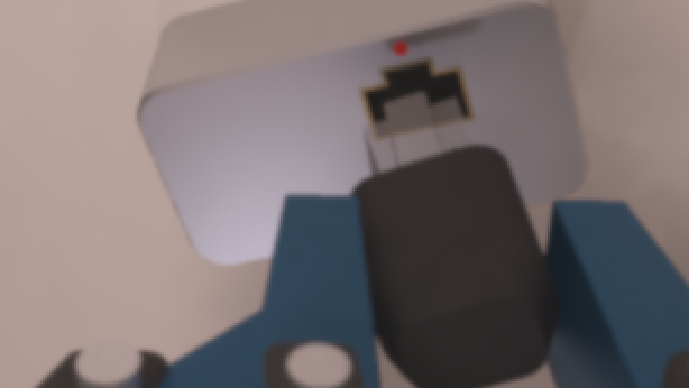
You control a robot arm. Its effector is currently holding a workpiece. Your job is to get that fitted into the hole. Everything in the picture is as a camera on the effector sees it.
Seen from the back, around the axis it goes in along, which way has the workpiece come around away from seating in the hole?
Counterclockwise
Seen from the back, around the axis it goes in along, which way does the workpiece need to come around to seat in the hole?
Clockwise
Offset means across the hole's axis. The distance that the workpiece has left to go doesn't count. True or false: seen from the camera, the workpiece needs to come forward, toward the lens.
False
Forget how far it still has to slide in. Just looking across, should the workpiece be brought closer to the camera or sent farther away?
farther away
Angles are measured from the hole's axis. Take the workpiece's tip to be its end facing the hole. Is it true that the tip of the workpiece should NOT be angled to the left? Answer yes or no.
yes
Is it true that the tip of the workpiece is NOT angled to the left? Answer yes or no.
no
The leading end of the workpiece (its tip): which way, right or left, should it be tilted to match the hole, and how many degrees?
Right, 4°
